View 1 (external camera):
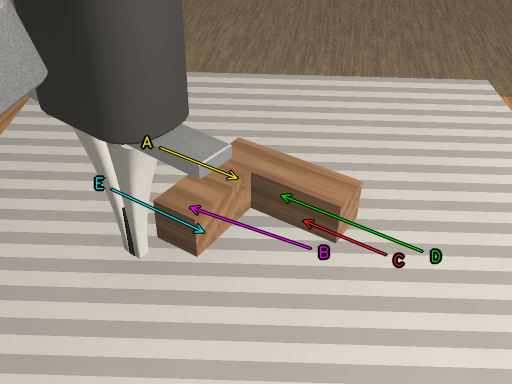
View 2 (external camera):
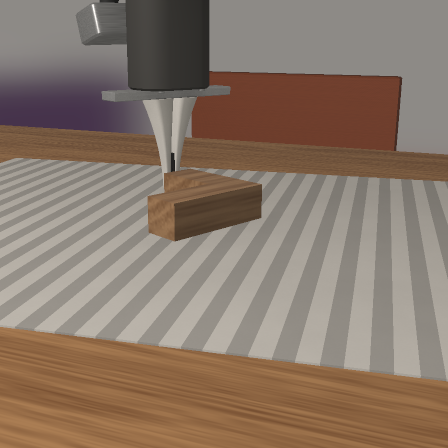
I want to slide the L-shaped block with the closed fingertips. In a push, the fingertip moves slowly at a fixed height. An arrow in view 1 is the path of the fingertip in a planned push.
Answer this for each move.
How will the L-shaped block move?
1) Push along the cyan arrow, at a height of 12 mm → It slides, and turns counterclockwise by about 30° (seen from above).
